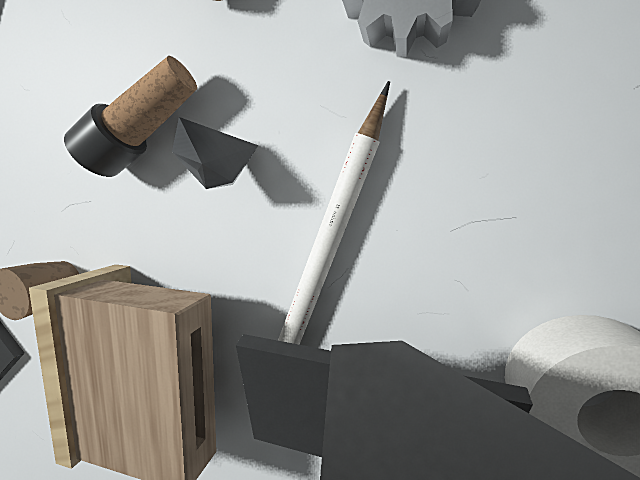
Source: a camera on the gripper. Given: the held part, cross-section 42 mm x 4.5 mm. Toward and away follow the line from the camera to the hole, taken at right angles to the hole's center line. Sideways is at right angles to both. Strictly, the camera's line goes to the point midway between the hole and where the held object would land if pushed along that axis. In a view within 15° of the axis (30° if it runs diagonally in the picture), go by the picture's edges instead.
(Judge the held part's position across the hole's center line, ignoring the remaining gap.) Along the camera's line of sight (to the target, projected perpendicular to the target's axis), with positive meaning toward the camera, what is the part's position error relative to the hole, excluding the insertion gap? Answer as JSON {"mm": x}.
{"mm": 5.7}

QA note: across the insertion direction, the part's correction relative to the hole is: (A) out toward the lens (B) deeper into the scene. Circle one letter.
B

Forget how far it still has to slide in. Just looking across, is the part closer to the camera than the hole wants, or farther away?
closer

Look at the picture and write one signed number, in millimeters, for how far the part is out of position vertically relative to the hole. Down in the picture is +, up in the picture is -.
-2.8 mm

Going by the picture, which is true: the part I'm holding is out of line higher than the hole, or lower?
higher

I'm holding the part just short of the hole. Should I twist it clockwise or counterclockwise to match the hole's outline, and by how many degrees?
Clockwise, 17 degrees.

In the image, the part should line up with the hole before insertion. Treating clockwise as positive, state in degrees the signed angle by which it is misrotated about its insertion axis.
-17°

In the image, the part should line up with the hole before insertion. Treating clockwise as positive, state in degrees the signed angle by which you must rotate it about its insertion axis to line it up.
+17°
